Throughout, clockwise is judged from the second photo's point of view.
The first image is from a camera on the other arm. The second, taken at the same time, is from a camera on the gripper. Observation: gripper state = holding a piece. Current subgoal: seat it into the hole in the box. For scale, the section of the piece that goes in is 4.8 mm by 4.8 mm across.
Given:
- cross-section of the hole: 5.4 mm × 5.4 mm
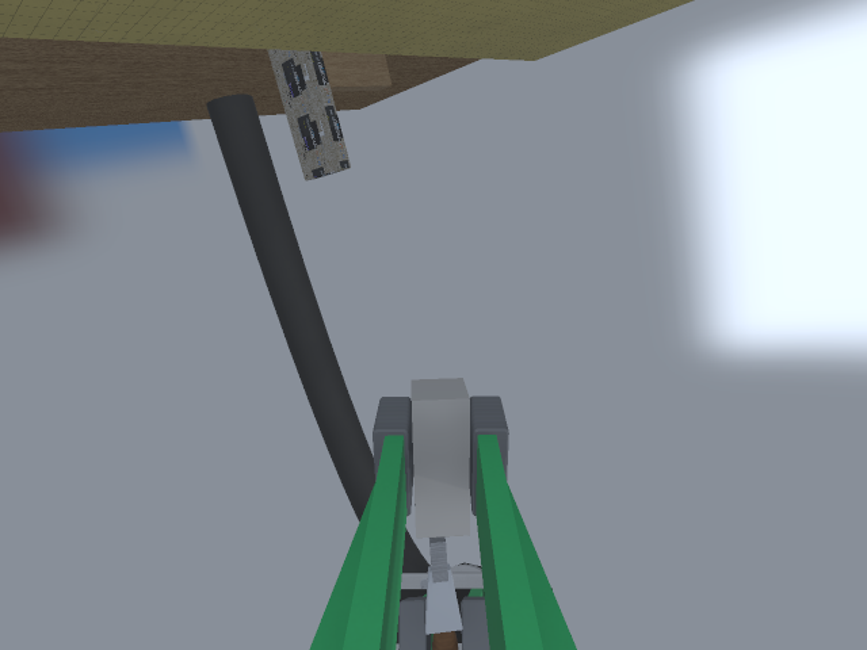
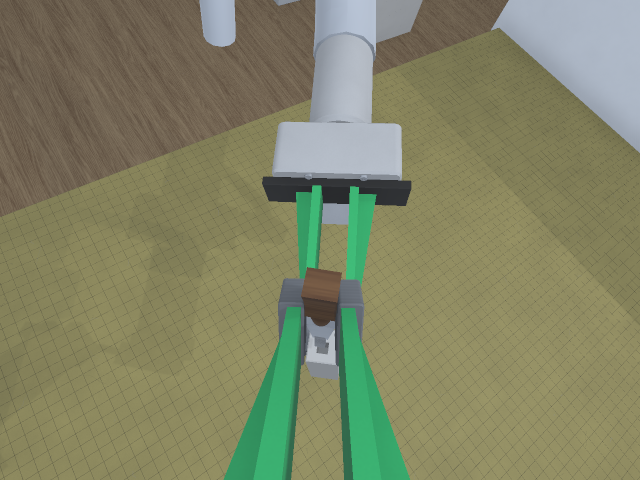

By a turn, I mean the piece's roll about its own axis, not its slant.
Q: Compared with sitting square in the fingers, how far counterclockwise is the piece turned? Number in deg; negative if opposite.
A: -9
